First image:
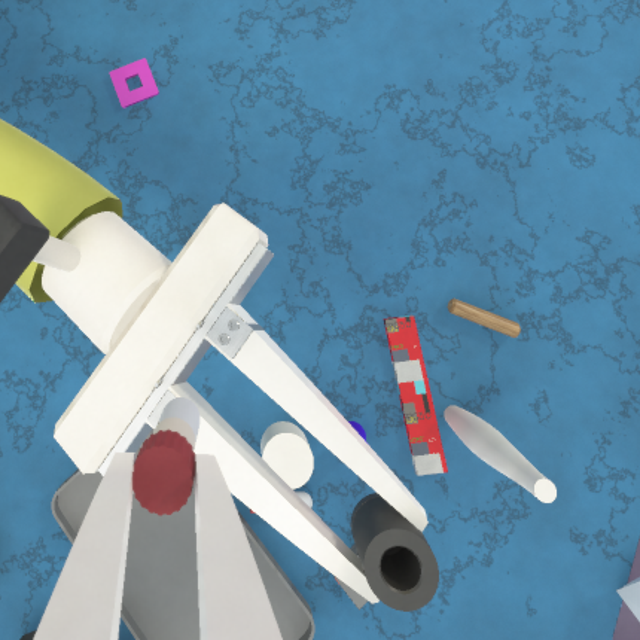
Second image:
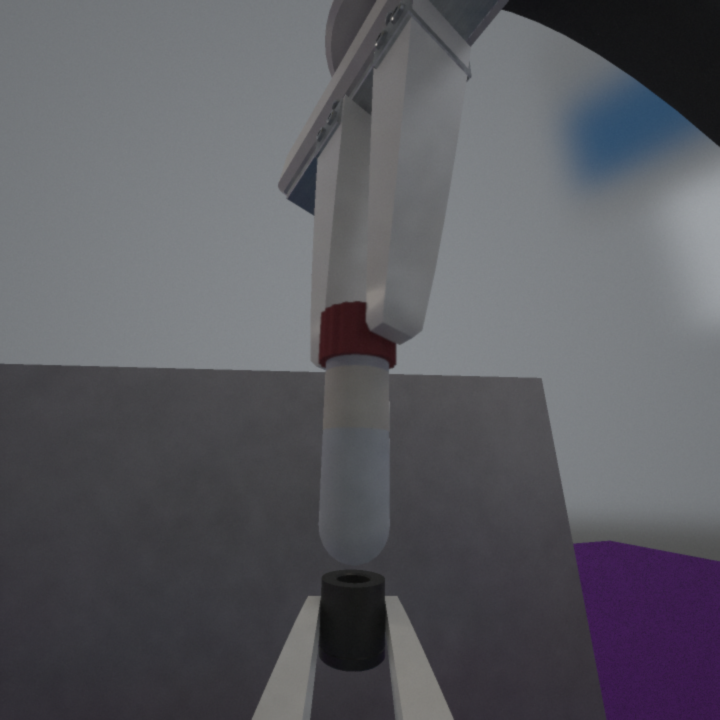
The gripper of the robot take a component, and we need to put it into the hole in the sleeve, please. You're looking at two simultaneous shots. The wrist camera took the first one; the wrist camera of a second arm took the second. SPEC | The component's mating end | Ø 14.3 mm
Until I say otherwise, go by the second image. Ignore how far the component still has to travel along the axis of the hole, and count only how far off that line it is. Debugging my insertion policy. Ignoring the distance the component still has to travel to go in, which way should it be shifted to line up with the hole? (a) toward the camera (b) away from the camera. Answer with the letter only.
b

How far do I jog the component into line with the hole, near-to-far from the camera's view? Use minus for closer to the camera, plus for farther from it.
+102.5 mm

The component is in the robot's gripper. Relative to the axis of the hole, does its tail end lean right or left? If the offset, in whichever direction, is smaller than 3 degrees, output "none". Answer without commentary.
none
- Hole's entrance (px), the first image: (401,569)
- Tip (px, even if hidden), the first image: (182,412)
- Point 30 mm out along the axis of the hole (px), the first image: (425,627)
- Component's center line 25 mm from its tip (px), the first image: (174,440)
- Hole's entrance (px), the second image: (353,577)
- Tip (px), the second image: (353,563)
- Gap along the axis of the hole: 27.8 mm
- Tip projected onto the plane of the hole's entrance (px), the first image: (190,388)
